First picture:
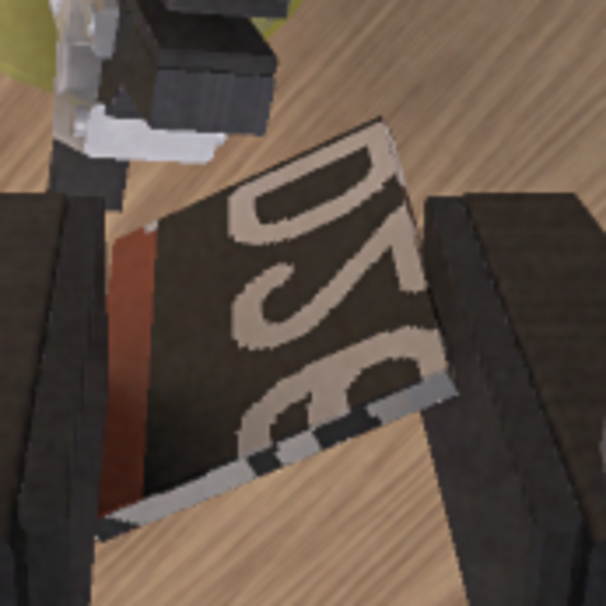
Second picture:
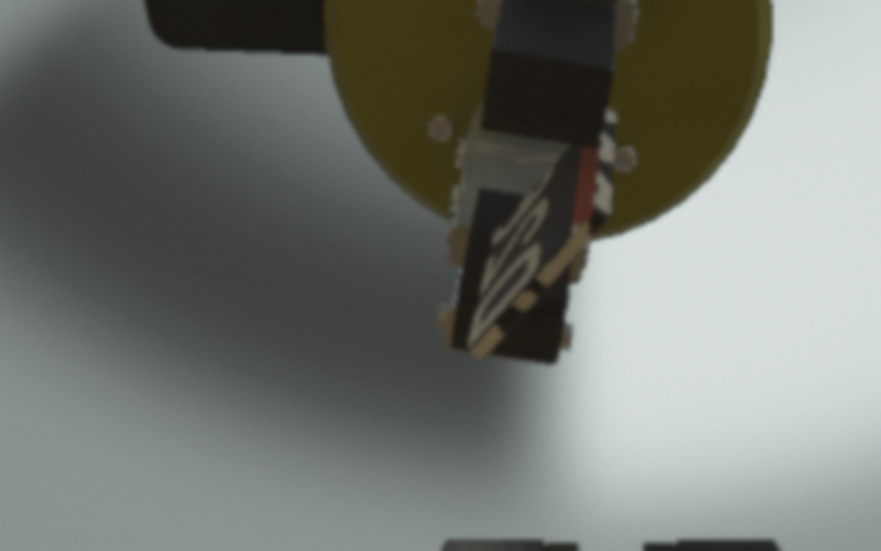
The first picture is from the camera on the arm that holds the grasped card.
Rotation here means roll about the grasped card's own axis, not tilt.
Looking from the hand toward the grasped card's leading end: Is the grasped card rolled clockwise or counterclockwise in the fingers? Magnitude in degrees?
29 deg counterclockwise
